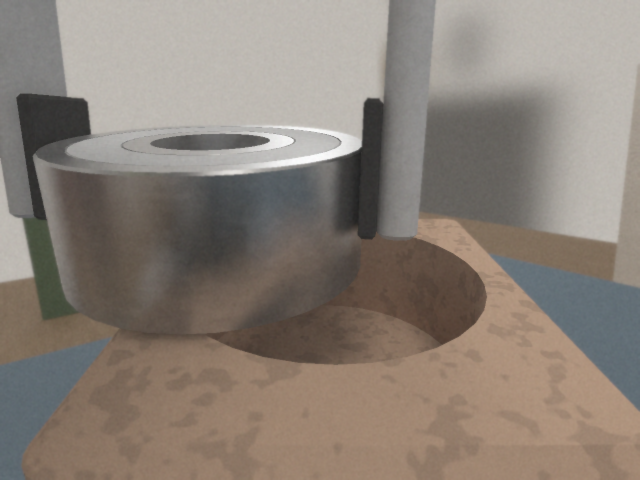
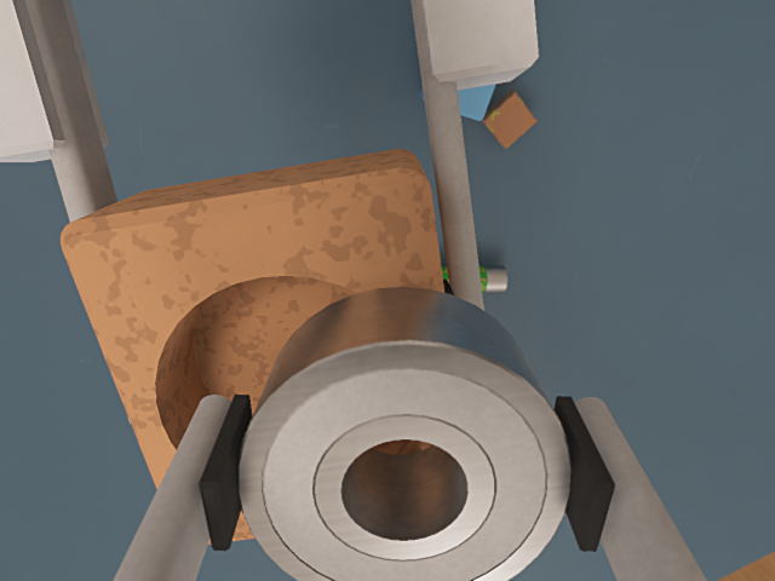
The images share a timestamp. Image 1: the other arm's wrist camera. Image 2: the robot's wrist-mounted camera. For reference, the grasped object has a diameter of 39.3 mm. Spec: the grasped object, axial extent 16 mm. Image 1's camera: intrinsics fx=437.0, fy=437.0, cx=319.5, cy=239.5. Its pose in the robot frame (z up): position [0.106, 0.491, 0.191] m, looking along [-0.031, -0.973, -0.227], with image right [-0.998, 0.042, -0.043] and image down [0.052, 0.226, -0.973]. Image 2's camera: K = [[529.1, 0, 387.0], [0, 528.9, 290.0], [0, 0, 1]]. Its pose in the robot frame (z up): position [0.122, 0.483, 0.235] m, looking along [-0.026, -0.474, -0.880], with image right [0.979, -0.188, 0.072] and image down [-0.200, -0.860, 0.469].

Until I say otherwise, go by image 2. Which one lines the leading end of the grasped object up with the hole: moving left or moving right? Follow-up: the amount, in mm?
left, 15.5 mm
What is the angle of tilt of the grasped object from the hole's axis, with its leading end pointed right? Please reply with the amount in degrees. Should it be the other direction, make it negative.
0
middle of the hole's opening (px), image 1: x=329, y=272
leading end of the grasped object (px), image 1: x=221, y=257
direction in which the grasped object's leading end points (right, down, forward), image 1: [0.00, 0.94, 0.35]
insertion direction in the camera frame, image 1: [0.00, 0.94, 0.35]
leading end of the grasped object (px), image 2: x=400, y=412
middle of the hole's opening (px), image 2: x=294, y=405
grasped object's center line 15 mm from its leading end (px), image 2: x=404, y=485
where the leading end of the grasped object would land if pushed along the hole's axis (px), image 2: x=400, y=409
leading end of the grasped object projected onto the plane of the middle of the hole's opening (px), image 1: x=221, y=263
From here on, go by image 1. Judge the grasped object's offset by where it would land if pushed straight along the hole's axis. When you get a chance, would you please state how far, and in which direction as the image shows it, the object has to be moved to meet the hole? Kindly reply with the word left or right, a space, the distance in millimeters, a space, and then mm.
right 14.8 mm
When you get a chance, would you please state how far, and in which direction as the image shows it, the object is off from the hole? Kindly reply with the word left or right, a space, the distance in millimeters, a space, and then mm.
left 14.8 mm
